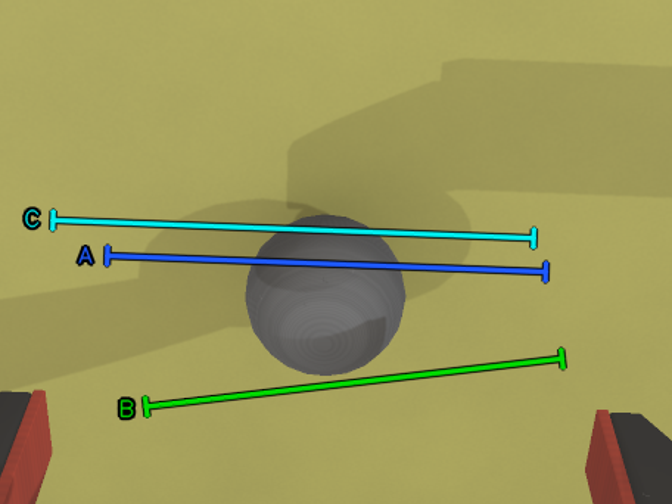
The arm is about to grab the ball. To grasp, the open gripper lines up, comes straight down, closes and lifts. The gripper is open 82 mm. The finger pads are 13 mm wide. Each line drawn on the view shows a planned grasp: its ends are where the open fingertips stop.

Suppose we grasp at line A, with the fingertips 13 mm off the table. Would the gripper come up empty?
No.
